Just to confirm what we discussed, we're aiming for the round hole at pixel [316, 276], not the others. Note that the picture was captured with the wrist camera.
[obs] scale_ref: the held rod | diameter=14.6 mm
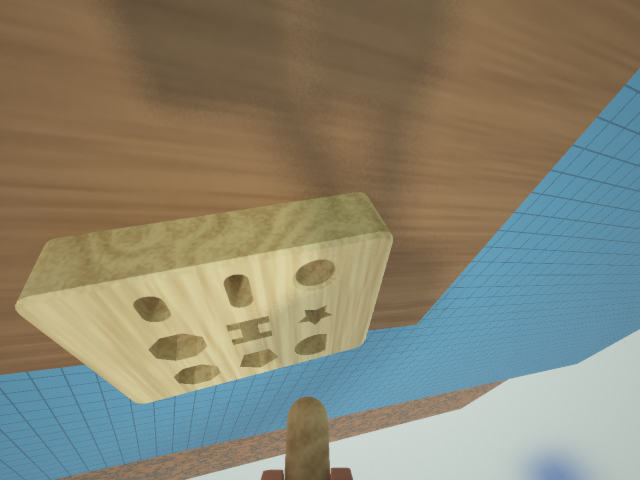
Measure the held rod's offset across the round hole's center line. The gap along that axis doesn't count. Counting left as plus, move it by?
-15.5 mm
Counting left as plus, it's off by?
15.5 mm
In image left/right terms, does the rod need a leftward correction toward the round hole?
No
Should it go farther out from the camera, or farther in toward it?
Farther in toward the camera, 25.5 mm.
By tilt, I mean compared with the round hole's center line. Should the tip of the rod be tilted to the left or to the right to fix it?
The tip should be tilted to the left.
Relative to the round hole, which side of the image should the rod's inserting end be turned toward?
Left
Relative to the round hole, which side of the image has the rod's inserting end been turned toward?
Right
